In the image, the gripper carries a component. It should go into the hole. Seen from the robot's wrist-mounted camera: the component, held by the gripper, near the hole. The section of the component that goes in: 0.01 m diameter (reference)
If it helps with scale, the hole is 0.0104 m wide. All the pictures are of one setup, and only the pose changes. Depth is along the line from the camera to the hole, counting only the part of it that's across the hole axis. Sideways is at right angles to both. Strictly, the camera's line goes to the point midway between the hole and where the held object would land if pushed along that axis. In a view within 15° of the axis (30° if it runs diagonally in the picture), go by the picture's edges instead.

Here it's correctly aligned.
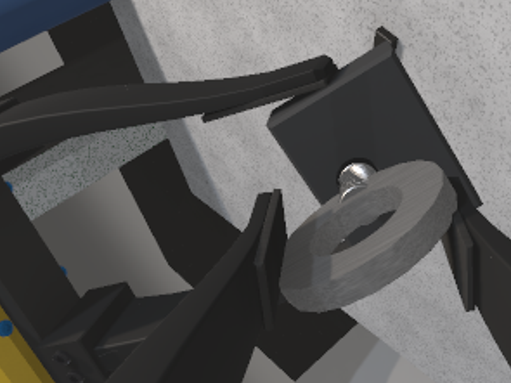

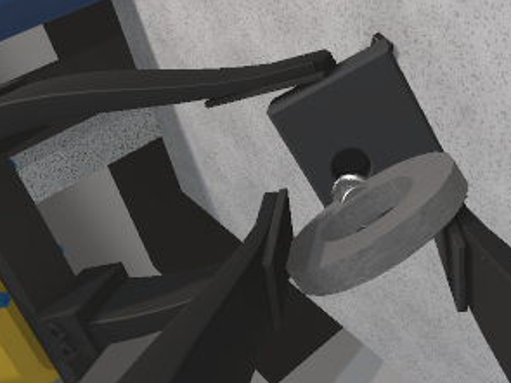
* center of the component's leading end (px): (351, 192)

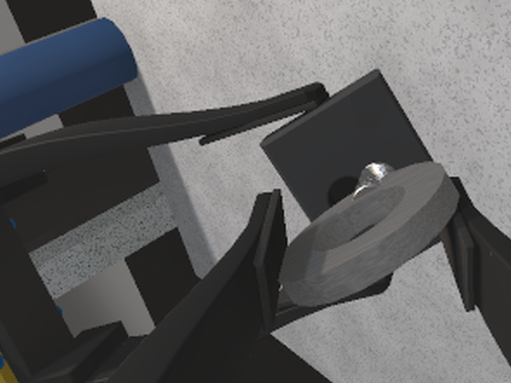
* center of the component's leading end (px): (379, 180)

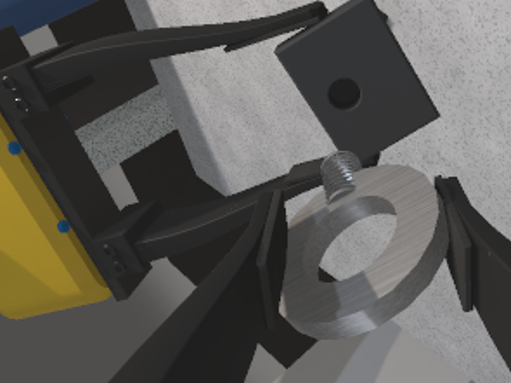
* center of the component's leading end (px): (340, 166)

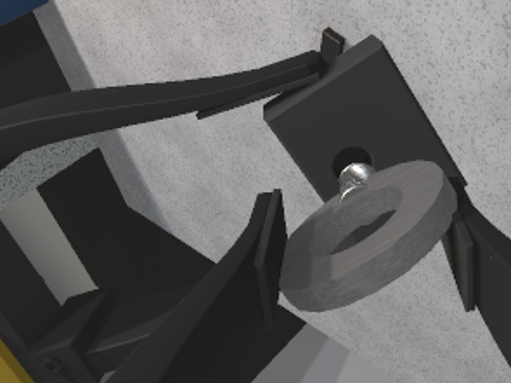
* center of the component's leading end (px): (359, 180)

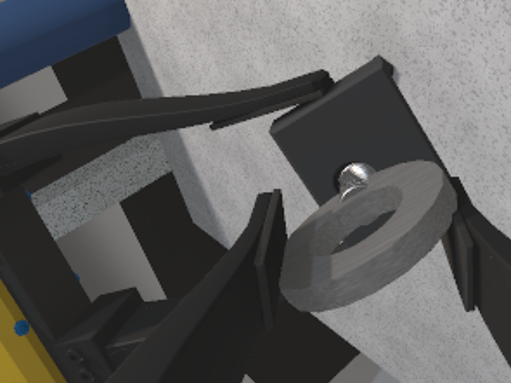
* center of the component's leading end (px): (359, 180)
